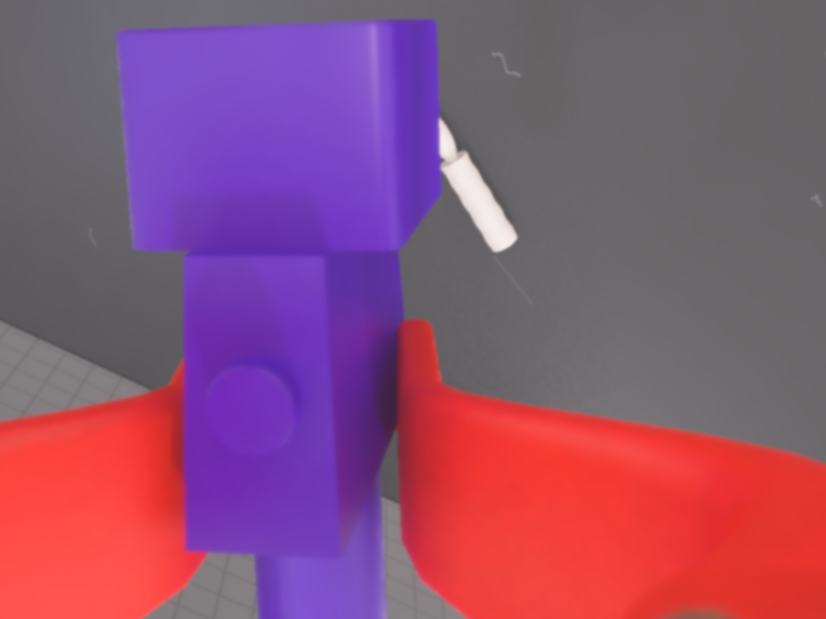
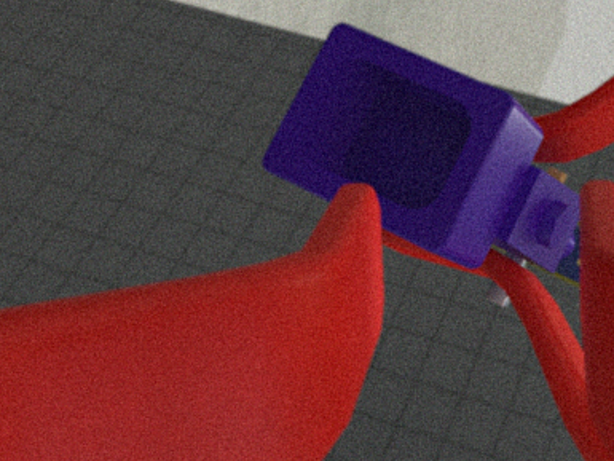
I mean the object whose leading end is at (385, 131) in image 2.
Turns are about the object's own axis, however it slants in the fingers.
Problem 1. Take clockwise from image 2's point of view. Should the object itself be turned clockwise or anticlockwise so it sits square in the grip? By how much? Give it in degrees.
10.2° anticlockwise
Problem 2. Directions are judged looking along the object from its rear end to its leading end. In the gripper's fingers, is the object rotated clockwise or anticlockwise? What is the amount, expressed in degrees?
10.2° anticlockwise
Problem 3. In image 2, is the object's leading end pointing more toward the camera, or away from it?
toward
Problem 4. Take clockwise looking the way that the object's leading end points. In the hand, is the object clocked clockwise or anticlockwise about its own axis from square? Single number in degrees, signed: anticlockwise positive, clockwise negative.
10.2
